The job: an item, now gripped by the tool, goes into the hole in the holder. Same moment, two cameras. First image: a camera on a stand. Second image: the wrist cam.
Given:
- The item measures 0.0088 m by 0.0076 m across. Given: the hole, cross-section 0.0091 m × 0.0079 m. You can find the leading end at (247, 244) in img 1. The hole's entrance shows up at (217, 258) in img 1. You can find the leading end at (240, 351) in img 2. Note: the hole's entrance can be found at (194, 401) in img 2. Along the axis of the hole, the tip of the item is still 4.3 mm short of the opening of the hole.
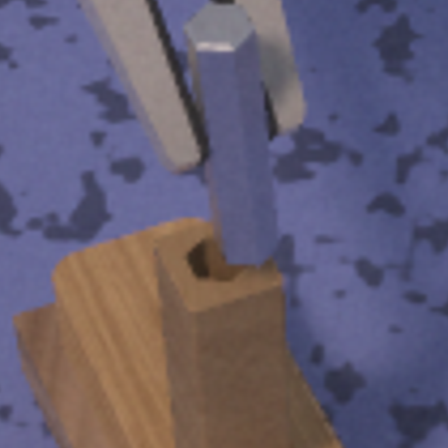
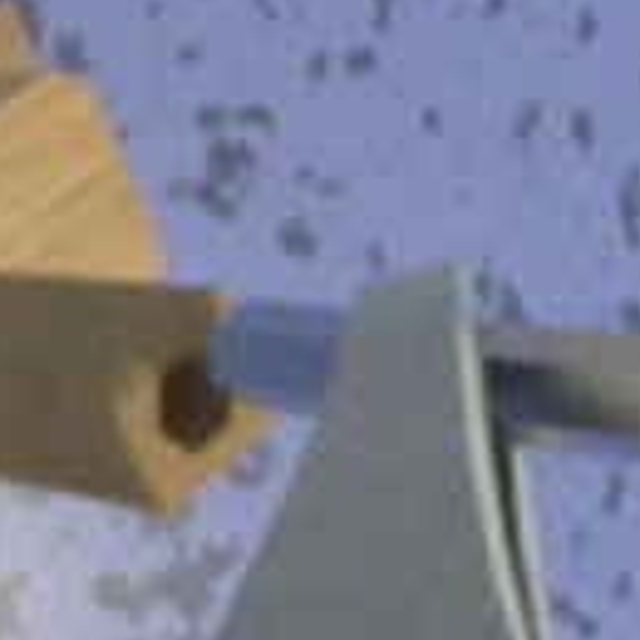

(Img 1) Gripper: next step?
Tilt the item's tail end 2° to the right and 4° away from the viewer, pivoting on its leading end. Shift the item 4.1 mm to the left and 1.9 mm away from the viewer. Then slide it straight in.

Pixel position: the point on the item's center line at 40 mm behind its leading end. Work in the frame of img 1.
(219, 26)

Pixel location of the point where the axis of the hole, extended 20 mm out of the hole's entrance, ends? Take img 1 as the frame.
(209, 150)

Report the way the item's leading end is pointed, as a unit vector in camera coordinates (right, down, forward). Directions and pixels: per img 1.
[0.09, 0.56, 0.82]

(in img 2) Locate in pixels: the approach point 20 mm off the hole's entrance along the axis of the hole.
(372, 425)

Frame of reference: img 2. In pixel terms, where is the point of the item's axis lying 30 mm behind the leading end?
(553, 389)

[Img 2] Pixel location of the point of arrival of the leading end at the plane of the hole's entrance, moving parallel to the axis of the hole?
(204, 347)

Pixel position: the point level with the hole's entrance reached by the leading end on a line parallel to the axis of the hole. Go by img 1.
(249, 267)
